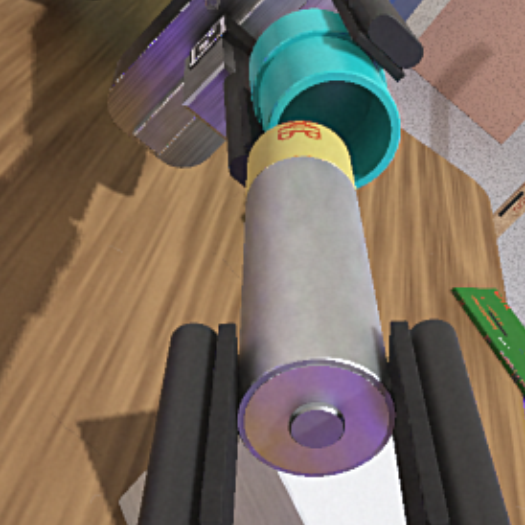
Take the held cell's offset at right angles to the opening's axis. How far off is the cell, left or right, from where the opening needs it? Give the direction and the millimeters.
8.6 mm left

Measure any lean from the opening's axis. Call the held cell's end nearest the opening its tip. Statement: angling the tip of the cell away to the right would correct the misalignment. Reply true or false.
false

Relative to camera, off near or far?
Far

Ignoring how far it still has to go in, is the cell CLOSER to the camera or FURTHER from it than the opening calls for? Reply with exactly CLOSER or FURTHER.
FURTHER
